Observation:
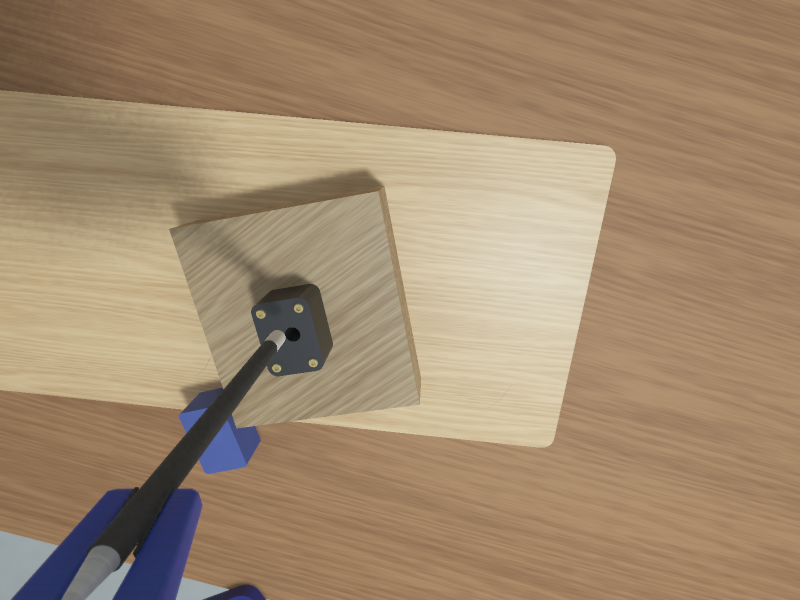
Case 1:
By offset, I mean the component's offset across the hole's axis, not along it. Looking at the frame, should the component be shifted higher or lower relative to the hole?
Lower

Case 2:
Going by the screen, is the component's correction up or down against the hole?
The correction is down on the screen.

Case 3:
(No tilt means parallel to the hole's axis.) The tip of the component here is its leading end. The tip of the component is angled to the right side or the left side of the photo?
It is angled to the left side.

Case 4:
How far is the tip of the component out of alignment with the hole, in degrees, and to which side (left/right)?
3 degrees, left

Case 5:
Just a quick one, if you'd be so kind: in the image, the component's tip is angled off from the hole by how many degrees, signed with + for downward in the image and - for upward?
+3°

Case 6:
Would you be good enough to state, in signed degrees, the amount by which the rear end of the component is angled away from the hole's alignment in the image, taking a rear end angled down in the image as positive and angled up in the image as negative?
-3°
